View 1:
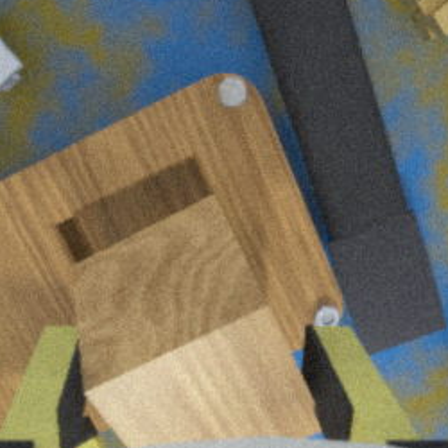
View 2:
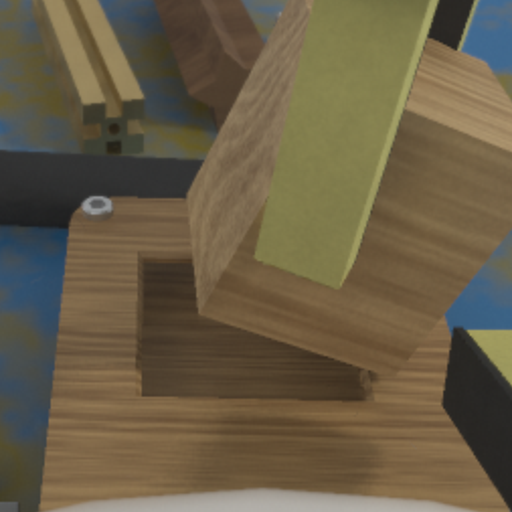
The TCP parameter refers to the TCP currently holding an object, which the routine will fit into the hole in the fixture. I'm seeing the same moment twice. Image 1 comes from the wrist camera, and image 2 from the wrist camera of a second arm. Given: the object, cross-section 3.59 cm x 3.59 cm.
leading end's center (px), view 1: (174, 288)
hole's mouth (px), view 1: (157, 262)
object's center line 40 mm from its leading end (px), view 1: (210, 402)
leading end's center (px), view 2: (284, 281)
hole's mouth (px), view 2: (246, 320)
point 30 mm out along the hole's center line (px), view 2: (265, 178)
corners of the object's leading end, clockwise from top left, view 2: (186, 194), (354, 254), (393, 378), (198, 314)
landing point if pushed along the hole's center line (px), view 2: (279, 313)
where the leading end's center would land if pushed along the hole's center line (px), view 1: (175, 280)

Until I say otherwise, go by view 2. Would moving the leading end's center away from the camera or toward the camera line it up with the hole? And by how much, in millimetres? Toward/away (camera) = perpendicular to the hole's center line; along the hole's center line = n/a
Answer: toward, 3 mm

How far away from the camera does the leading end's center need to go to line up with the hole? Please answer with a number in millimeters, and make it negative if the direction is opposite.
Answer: -3

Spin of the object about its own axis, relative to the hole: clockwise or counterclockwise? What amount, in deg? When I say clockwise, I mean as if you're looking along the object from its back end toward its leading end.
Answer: counterclockwise, 1°

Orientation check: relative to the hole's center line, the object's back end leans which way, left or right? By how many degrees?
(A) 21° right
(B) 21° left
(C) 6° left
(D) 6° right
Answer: A

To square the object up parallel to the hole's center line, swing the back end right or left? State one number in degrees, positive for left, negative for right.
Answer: 21

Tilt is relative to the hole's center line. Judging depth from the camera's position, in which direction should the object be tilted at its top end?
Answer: Toward the camera's position

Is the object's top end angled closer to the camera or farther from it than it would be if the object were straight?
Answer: It's angled farther from the camera.

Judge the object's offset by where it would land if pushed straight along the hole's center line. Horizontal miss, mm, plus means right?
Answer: 6 mm

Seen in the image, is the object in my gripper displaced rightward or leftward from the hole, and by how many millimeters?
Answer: Rightward, 6 mm

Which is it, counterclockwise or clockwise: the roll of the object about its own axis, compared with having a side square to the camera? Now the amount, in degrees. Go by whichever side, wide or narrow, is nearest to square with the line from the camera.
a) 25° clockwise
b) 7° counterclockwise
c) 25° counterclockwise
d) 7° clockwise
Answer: c

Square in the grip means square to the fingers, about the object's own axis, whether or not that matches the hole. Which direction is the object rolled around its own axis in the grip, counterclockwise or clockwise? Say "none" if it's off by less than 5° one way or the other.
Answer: counterclockwise

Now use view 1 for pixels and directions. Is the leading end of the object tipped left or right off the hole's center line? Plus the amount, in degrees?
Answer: left, 12°

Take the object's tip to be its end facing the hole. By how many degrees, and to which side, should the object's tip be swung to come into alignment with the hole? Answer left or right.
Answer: 12 degrees, right
